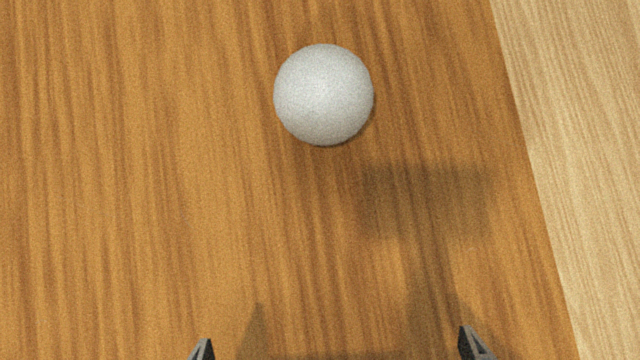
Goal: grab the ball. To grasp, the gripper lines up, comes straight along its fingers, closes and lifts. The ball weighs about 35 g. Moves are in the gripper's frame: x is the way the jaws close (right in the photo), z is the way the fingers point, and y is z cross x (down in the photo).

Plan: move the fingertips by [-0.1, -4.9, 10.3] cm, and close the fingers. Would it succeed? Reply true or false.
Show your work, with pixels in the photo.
Open fingertips: [233, 99] and [405, 90]
Their height above the table: 3.0 cm
Way in: clear.
The fingers overlap it by 1.8 cm from their tips.
Width at the pads: 4.5 cm
Once gripped, the pads press on it about 15° from head-on.
Weight: about 35 g
Center of mass: [323, 95]
The pads can hold that.
Answer: true

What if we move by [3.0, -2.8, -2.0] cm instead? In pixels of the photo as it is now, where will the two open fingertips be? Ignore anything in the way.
[295, 331] and [603, 315]

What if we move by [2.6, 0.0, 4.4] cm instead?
[295, 259] and [492, 249]

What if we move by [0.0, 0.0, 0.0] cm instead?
[213, 348] and [458, 336]
